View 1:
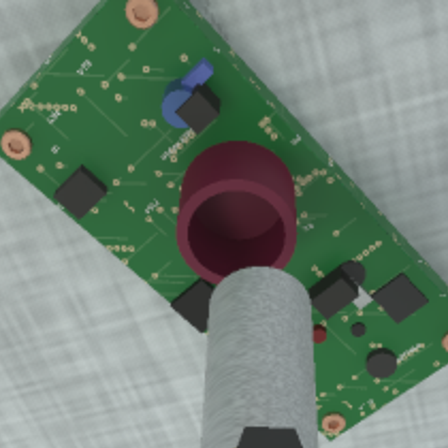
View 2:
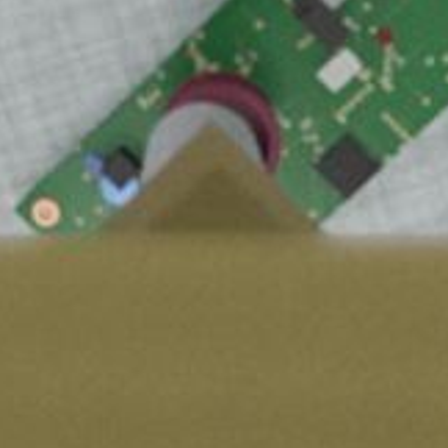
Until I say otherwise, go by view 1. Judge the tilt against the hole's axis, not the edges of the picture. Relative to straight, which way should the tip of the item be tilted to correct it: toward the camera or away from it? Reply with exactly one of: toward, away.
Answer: away
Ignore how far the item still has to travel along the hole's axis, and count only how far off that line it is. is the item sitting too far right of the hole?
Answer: yes
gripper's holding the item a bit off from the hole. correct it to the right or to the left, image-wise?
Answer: to the left
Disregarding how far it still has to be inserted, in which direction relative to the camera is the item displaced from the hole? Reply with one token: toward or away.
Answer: toward
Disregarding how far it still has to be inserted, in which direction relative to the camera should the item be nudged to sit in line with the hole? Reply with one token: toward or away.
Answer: away
